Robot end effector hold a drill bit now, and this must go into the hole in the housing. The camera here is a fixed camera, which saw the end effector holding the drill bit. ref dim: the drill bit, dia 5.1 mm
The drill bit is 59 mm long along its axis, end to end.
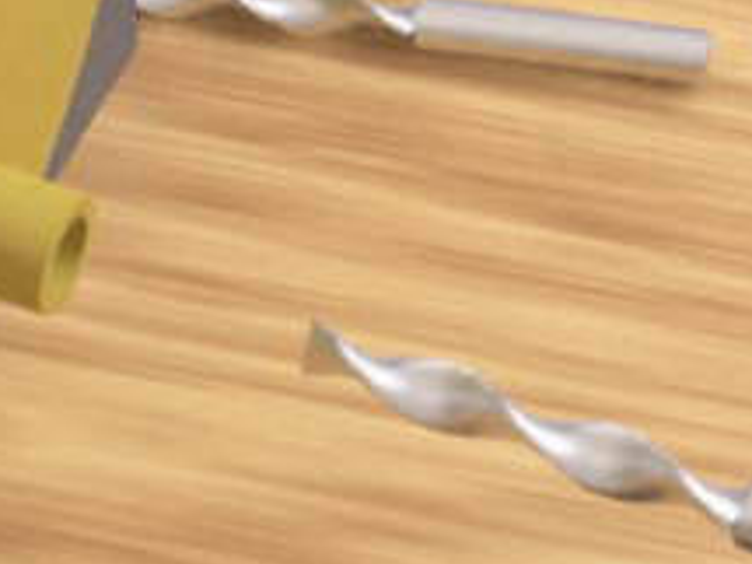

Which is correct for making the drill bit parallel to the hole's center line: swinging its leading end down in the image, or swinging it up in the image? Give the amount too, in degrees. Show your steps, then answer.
Leading end at (309, 345)
30 mm back along its center line: (710, 498)
If it were straight, that would be at (715, 489)
The difference has a component of 10.5 px down in the image
At about 14.7 px/mm, that's 10.5 / 14.7 = 0.7 mm
Its back end leans asin(0.7 / 30) = 1° that way, so its leading end points up in the image
So: down, 1°
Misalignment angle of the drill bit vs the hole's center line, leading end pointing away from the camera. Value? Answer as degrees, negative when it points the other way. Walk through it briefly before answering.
If it were straight, the drill bit would be seen about 77° from end-on
It's seen about 76° from end-on
Its back end leans 77 - 76 = 1° toward the camera, so its leading end points away from the camera
So: +1
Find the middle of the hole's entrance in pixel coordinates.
(68, 256)
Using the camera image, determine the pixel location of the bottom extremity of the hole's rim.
(53, 298)
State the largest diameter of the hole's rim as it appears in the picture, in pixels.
88 px
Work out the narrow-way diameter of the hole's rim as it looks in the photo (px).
26 px
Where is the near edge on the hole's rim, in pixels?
(56, 252)
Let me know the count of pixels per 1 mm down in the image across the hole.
13.9
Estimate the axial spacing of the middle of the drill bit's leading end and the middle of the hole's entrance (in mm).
18.8 mm
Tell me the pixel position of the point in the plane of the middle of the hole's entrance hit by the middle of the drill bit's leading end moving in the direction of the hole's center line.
(69, 260)
